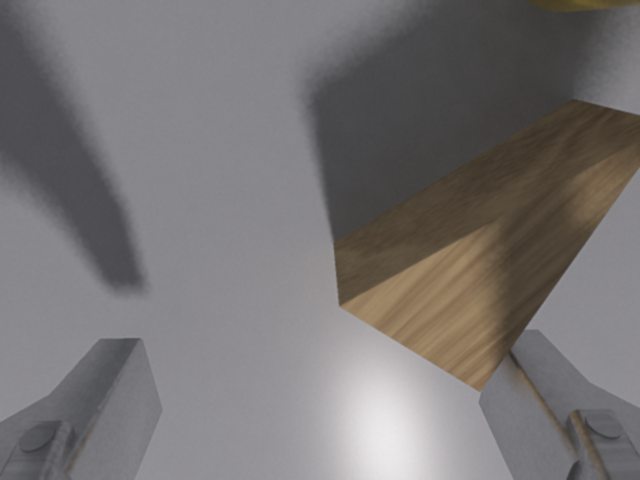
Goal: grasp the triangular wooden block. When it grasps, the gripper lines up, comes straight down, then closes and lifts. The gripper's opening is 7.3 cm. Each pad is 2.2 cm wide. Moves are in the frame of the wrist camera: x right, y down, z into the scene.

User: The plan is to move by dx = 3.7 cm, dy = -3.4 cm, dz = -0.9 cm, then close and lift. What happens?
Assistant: It's held firmly, and lifts cleanly.

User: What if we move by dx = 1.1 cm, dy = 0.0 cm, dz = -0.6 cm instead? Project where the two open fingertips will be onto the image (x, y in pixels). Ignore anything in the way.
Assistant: [194, 387] and [552, 379]

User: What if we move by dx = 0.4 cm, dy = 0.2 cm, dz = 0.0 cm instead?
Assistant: [173, 386] and [506, 378]

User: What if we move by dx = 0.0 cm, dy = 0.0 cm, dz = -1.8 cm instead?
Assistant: [110, 412] and [529, 403]

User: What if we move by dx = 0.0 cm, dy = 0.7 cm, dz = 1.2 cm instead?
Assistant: [174, 388] and [466, 382]
